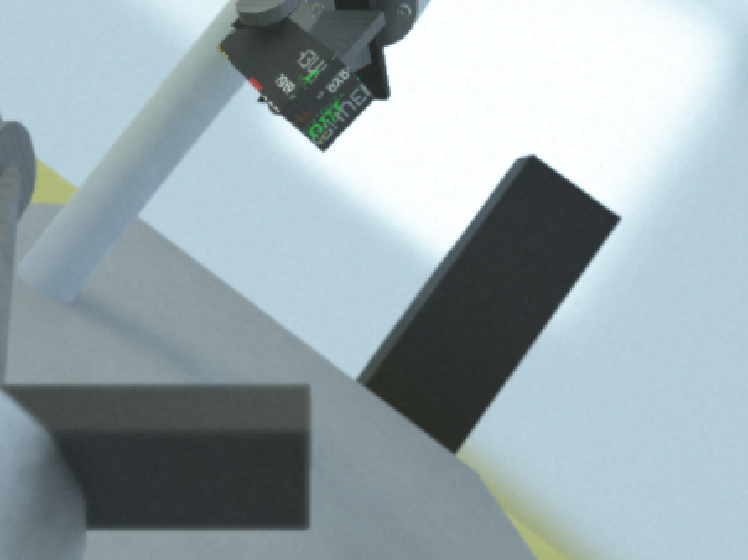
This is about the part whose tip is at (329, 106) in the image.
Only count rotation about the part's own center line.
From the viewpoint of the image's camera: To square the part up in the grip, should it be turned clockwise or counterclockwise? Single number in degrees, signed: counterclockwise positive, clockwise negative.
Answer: -25.4

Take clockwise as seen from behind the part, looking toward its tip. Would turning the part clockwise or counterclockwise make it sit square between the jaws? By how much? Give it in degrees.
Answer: Counterclockwise, 25.4°

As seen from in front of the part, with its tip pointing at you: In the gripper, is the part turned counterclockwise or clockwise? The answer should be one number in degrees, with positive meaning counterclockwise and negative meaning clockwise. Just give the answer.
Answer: 25.4
